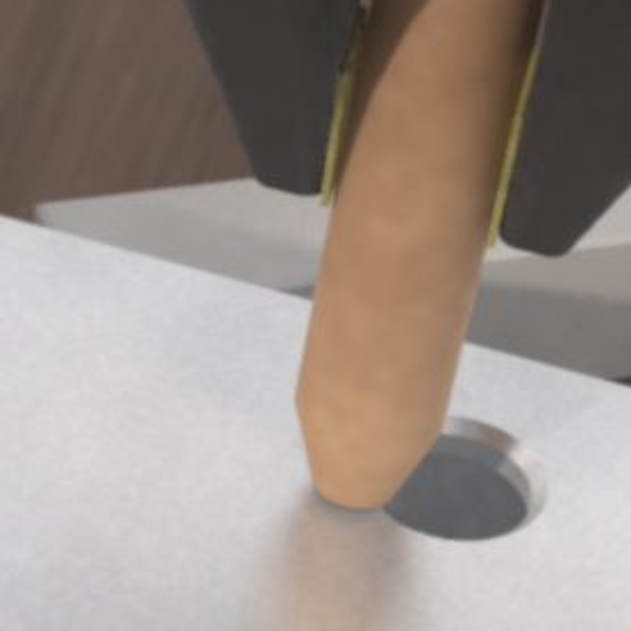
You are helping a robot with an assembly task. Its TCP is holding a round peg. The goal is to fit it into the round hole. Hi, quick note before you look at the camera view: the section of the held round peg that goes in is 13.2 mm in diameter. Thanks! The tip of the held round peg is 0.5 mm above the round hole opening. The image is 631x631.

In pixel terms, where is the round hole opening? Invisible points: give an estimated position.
[453, 476]

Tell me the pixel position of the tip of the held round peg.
[353, 482]

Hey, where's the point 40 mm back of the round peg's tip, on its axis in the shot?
[442, 73]

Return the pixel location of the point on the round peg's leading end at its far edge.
[358, 459]

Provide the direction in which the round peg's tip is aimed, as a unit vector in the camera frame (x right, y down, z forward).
[-0.15, 0.72, 0.68]

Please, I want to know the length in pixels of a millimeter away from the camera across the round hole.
7.2

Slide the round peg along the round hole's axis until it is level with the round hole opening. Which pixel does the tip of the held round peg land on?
[352, 487]

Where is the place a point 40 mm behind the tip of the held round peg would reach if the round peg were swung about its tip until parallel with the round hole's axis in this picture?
[417, 92]

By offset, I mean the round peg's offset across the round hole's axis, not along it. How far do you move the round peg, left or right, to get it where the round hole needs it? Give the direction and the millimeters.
8.7 mm right

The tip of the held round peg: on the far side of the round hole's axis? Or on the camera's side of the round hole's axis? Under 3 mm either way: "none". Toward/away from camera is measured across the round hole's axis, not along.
Camera's side

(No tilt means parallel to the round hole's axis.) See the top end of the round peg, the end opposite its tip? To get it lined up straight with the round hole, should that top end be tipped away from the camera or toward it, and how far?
Toward the camera, 5 degrees.

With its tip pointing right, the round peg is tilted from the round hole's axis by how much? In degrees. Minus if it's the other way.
-2

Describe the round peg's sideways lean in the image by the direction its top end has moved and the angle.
Right, 2°
